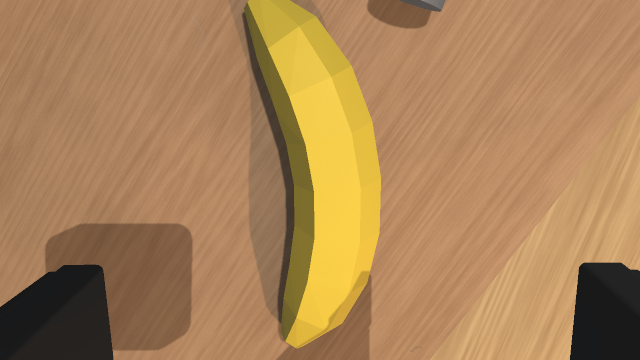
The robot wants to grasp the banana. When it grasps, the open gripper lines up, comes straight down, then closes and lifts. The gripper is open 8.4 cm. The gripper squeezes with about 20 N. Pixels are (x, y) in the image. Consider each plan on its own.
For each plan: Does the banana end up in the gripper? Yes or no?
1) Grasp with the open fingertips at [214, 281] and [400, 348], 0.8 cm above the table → Yes
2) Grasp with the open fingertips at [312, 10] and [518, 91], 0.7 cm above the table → No
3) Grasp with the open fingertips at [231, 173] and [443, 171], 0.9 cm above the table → Yes
